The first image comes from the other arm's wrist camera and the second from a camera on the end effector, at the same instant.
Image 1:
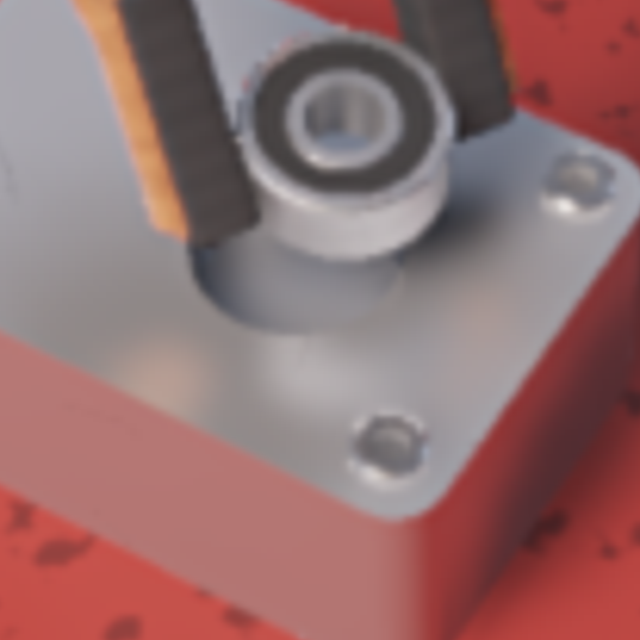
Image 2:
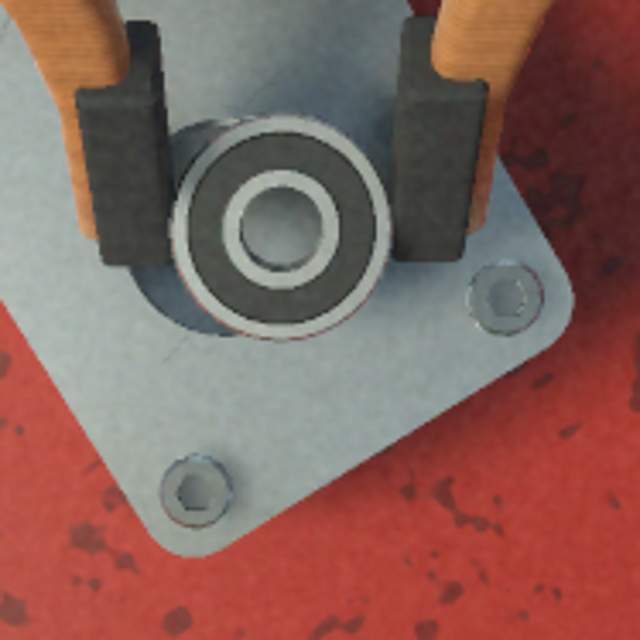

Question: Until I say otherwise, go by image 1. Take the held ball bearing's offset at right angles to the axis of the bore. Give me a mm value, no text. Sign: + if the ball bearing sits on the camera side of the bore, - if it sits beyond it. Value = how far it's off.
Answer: -2.0
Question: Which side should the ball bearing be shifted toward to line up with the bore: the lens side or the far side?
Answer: the lens side
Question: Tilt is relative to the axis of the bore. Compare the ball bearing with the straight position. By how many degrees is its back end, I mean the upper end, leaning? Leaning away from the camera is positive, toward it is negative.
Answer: -6.6°
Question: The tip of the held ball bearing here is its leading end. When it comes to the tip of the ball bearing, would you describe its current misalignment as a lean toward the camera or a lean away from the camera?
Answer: Away
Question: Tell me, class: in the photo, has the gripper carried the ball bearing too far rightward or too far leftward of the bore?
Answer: It has carried it too far rightward.
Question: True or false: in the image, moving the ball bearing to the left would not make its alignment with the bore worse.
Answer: True
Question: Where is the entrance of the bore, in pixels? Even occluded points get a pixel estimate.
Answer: x=296, y=246
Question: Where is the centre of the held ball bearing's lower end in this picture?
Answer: x=343, y=166
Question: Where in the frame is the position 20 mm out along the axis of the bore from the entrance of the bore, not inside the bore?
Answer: x=285, y=92
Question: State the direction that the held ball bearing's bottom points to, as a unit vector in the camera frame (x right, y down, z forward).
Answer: [-0.09, 0.43, 0.90]
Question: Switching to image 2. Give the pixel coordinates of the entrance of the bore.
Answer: x=226, y=228
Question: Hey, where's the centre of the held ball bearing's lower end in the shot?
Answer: x=281, y=222
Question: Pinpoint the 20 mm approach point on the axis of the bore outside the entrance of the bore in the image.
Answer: x=219, y=216
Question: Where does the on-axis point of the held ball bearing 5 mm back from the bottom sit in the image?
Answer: x=281, y=227
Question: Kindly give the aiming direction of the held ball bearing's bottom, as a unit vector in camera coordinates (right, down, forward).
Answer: [0.04, -0.32, 0.95]
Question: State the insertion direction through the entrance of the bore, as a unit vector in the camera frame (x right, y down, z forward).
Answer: [0.04, -0.20, 0.98]
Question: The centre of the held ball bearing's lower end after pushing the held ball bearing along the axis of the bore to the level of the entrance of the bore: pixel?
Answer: x=281, y=227
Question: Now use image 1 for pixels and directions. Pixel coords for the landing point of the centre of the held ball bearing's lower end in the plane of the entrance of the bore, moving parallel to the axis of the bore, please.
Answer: x=346, y=225
